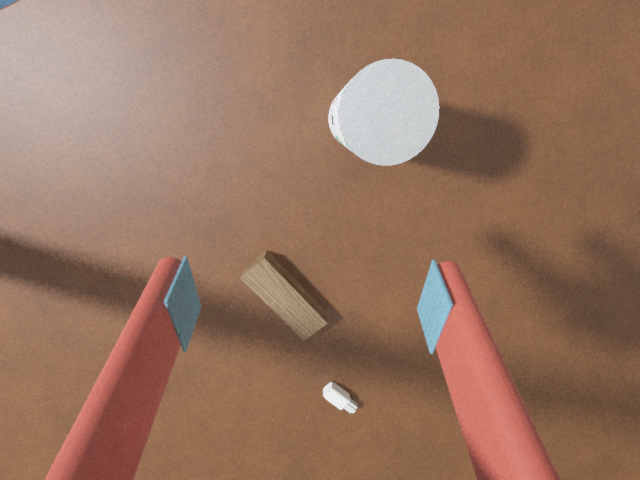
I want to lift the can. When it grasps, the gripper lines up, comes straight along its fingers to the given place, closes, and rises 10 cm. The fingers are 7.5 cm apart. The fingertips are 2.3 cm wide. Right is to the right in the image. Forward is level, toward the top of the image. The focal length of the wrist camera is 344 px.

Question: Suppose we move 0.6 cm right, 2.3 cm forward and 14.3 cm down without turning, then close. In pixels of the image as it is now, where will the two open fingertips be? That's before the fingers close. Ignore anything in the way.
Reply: (266, 162) and (373, 164)

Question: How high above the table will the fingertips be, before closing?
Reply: 8.2 cm

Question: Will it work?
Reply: No

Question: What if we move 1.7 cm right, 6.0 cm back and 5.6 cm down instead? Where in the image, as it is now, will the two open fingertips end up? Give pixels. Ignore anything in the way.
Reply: (274, 338) and (412, 339)

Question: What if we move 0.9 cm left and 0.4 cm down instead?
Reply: (172, 277) and (394, 280)

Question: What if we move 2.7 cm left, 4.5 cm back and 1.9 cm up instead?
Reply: (105, 440) and (345, 440)

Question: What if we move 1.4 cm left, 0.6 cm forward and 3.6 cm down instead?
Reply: (186, 231) and (365, 234)
